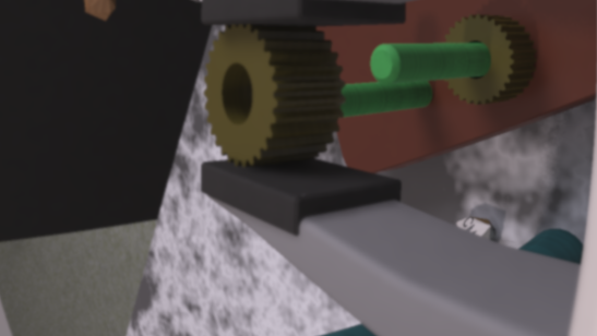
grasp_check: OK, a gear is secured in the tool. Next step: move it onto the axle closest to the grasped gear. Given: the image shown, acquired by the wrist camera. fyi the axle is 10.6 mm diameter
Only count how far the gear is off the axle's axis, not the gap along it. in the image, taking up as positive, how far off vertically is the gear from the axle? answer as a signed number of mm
-5.2 mm
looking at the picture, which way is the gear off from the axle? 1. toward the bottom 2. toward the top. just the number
1
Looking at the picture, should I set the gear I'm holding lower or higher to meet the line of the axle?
higher
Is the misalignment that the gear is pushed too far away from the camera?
No
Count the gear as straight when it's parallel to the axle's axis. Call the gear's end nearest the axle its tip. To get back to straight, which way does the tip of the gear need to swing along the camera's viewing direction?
Away from the camera
